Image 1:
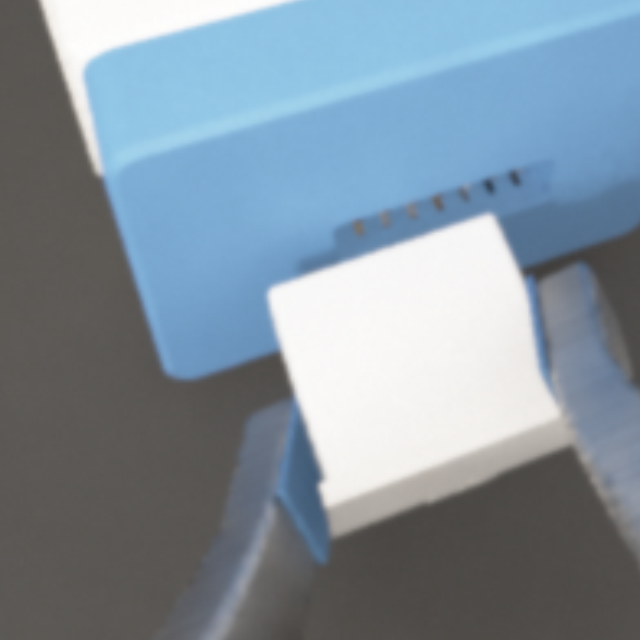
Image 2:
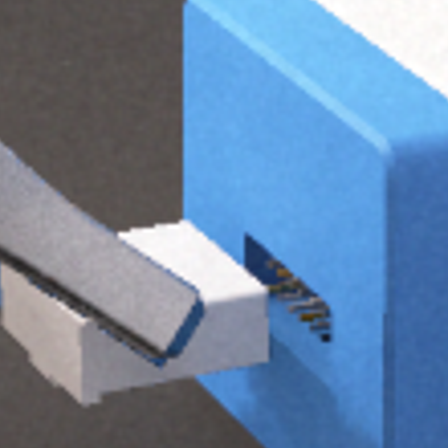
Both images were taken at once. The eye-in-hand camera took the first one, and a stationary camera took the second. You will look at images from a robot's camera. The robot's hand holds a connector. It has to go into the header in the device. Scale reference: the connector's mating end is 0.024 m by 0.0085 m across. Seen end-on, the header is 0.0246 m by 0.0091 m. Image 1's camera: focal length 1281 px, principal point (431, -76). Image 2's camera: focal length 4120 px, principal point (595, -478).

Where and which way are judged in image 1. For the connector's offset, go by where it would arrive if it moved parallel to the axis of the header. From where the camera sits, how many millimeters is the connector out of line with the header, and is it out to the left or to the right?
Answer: 8.1 mm, to the left
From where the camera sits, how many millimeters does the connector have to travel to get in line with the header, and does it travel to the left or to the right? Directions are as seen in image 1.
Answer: 8.1 mm, to the right
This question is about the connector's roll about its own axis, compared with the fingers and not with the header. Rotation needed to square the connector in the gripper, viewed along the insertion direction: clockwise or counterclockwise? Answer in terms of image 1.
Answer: Counterclockwise
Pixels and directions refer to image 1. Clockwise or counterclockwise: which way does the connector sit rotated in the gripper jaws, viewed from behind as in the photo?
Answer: Clockwise
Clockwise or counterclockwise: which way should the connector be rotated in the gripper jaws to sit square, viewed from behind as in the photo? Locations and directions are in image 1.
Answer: Counterclockwise
